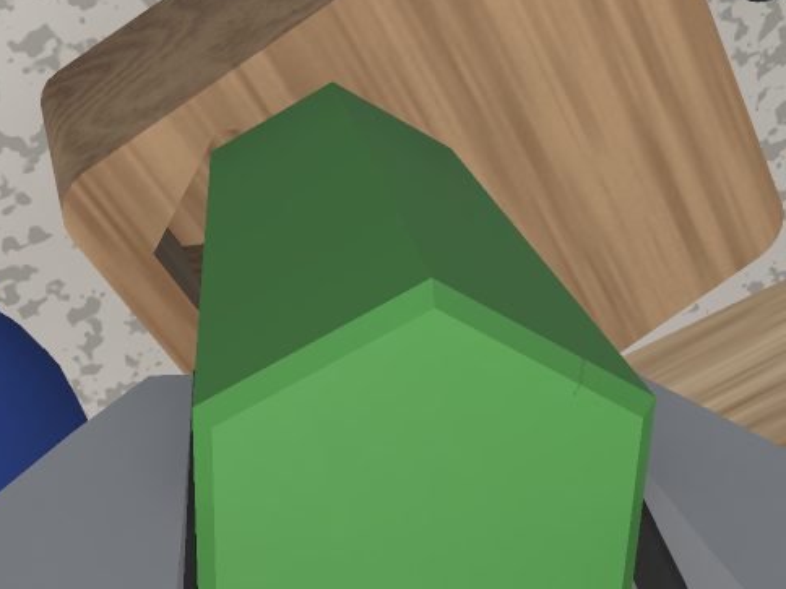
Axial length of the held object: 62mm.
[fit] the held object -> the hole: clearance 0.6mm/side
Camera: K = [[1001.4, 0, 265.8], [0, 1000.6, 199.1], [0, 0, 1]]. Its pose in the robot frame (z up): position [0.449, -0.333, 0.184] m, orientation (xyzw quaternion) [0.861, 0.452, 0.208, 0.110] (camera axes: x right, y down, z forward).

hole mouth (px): (288, 235)
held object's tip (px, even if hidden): (329, 213)
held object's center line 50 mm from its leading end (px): (393, 429)
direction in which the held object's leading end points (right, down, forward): [-0.03, -0.30, 0.95]
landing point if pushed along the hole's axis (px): (320, 201)
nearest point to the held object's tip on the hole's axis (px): (296, 247)
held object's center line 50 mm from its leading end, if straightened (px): (535, 467)

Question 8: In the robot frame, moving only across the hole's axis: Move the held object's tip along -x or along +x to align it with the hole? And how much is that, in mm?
+x, 1 mm

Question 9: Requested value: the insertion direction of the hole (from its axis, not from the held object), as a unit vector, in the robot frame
[0.00, 0.00, -1.00]

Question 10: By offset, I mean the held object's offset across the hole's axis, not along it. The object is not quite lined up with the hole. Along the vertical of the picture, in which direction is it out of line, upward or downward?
Upward

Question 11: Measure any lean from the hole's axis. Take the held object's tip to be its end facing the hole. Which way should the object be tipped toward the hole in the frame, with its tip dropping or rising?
rising

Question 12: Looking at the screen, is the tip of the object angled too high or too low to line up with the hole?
Too low

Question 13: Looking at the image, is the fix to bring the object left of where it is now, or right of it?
The fix is to bring it left.

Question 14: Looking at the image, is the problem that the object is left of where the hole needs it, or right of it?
It's right of it.

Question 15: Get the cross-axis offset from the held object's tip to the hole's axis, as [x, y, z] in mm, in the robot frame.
[1.4, -5.7, 0.0]

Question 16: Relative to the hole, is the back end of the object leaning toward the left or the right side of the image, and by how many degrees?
Toward the left side, 13 degrees

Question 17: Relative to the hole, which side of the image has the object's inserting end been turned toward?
Right

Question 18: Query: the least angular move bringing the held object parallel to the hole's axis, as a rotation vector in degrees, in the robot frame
[-8, 11, 0]
